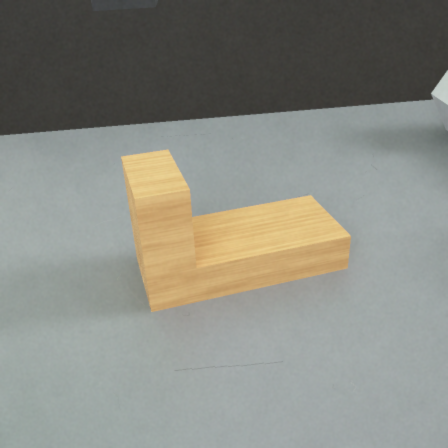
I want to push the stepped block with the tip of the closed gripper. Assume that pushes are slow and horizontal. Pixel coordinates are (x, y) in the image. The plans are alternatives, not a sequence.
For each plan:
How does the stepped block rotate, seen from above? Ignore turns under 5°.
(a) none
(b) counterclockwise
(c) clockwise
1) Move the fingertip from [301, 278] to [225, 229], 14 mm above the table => b
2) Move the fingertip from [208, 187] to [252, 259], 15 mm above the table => c
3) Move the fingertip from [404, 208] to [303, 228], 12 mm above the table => a
